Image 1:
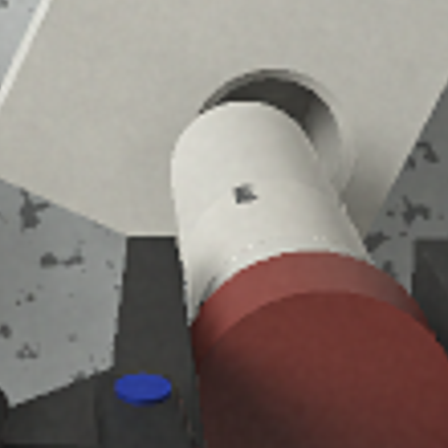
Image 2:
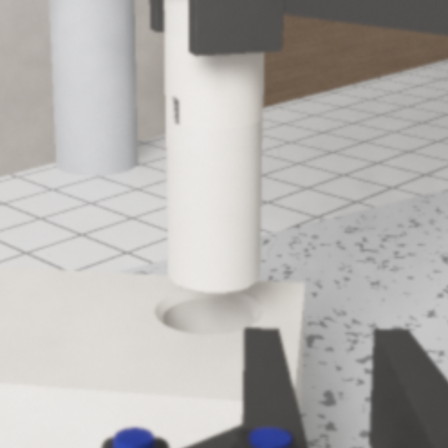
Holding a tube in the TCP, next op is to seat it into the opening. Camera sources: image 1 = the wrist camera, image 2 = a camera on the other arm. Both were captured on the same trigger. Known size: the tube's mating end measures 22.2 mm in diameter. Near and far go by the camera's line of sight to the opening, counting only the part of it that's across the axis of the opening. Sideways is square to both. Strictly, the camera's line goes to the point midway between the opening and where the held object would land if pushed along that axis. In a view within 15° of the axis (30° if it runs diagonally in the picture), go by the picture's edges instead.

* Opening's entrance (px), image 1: (271, 150)
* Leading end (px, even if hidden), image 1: (242, 169)
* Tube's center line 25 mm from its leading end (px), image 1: (260, 224)
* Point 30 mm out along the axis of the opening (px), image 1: (297, 211)
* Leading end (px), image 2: (214, 276)
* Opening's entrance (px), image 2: (208, 310)
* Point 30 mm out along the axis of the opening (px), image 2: (208, 196)
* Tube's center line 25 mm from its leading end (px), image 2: (214, 177)
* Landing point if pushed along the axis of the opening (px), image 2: (214, 320)
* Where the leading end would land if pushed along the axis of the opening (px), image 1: (235, 148)
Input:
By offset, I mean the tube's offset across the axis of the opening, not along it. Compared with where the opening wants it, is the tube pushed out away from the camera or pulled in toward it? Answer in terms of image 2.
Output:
Pulled in
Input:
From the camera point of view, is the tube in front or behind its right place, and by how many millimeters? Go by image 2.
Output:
In front, 6 mm
